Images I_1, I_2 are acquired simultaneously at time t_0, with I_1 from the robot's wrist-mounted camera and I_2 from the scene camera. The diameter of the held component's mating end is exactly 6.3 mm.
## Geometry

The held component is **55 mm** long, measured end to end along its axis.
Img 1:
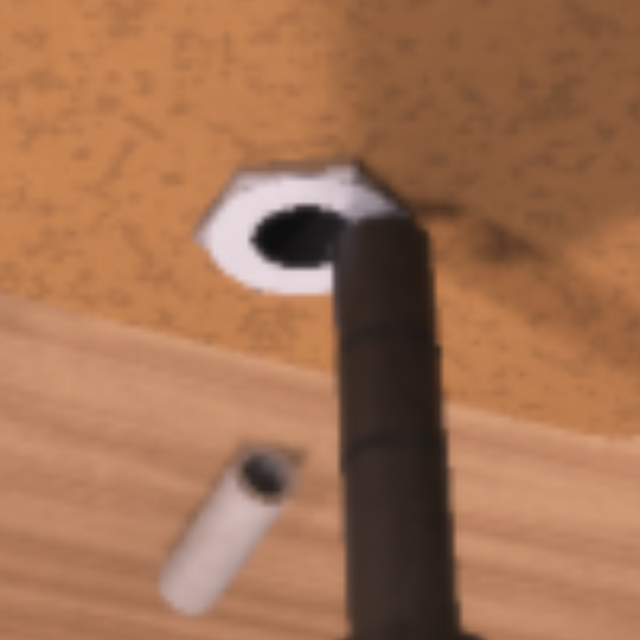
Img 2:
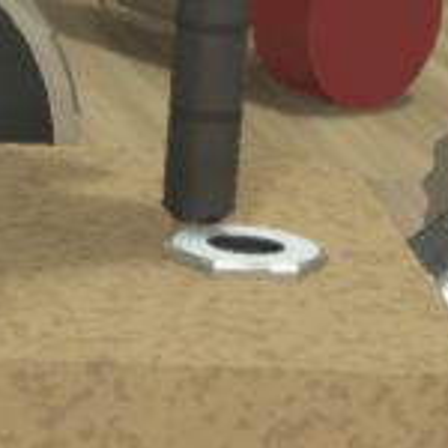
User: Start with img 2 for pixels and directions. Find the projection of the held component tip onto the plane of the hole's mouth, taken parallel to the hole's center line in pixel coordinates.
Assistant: (196,232)
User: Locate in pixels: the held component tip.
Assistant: (197,218)
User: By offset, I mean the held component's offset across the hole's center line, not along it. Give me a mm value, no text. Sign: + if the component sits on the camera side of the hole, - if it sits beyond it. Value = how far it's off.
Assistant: -2.8
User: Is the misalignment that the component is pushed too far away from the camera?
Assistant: Yes
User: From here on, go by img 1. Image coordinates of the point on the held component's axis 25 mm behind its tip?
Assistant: (401,586)
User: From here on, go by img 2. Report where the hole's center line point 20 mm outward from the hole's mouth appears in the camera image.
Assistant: (264,13)
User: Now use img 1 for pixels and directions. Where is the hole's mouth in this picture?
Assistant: (304,237)
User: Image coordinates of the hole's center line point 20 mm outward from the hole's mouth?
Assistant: (314,509)
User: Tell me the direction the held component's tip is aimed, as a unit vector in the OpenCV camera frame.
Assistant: [-0.01, -0.74, 0.68]
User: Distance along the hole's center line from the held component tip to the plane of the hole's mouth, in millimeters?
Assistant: 1.3 mm
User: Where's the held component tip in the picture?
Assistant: (380,234)
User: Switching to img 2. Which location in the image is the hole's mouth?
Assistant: (245,245)
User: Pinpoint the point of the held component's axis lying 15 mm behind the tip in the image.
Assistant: (210,45)
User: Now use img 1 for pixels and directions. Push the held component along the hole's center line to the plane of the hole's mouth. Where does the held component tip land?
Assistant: (379,218)
